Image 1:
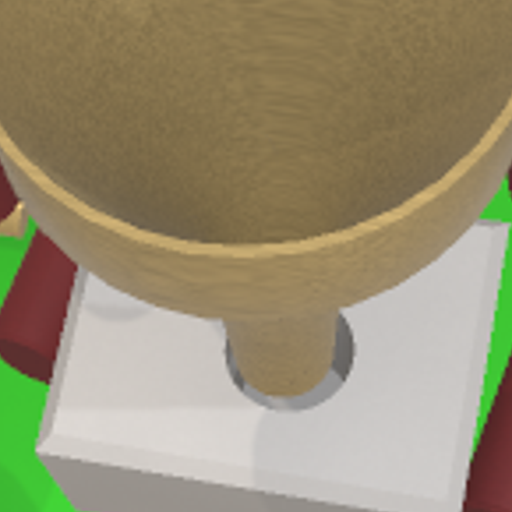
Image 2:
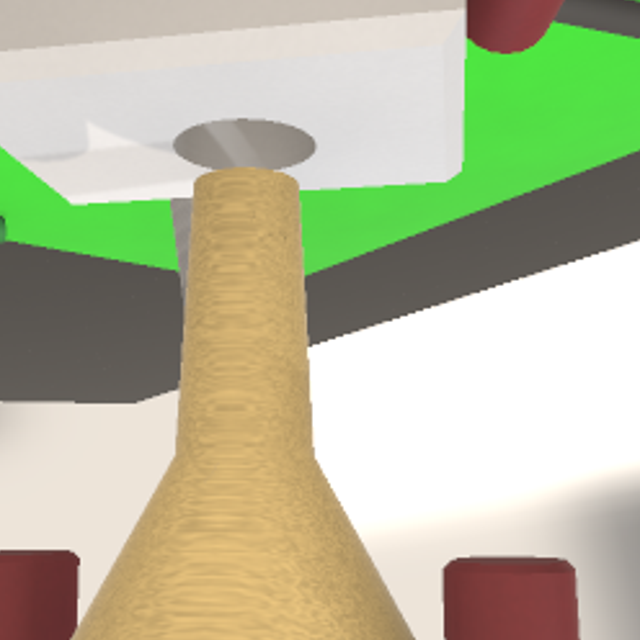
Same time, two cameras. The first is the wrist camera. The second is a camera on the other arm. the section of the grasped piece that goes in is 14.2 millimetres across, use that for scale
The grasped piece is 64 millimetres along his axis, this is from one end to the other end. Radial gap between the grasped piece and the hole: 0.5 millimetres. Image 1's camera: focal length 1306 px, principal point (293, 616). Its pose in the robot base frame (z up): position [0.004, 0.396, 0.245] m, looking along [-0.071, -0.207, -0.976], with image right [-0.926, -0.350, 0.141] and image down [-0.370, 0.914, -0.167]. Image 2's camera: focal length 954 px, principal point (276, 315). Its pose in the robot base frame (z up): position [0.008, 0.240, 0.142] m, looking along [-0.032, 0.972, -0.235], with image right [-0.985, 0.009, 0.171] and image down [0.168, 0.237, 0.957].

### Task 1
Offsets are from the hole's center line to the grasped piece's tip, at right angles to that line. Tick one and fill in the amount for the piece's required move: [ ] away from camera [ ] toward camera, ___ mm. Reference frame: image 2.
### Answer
Toward camera, 1.7 mm

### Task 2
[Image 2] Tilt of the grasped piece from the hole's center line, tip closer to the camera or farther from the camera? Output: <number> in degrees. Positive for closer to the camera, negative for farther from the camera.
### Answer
0

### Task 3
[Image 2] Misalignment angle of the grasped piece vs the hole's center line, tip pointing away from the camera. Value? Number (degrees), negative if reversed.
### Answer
0

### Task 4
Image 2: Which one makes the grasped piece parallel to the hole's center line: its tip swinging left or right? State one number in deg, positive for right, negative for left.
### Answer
0
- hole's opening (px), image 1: (289, 350)
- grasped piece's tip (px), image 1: (284, 350)
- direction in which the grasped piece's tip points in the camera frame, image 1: [0.03, 0.20, 0.98]
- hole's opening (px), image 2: (244, 147)
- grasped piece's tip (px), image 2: (246, 185)
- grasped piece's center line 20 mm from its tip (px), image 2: (245, 368)
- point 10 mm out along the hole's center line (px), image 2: (244, 236)
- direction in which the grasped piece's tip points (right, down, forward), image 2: [0.00, -0.98, 0.20]
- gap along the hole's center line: 3.7 mm
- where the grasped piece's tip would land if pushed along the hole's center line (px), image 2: (246, 153)
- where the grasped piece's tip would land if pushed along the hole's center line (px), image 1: (285, 363)
